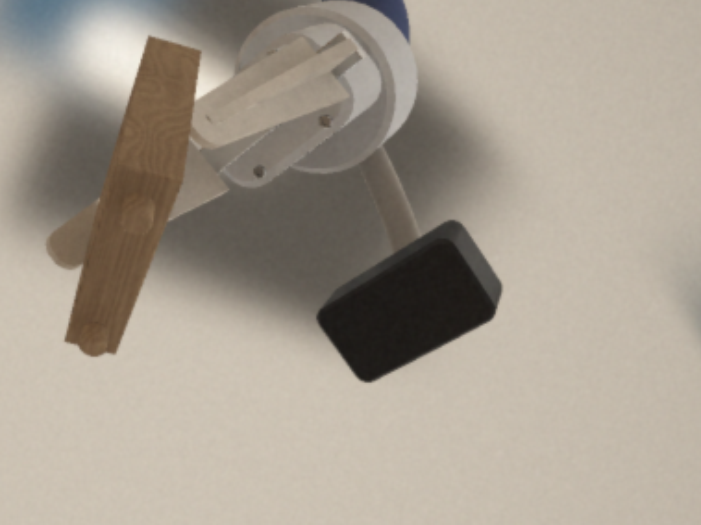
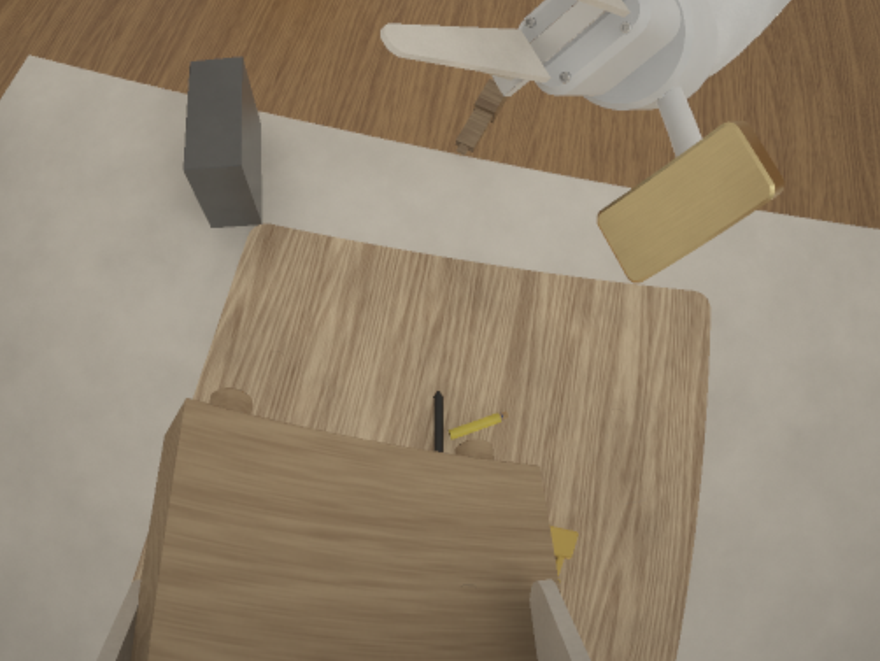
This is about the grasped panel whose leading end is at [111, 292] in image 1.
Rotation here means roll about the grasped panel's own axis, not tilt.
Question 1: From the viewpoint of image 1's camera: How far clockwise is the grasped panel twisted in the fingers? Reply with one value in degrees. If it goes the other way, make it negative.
-24
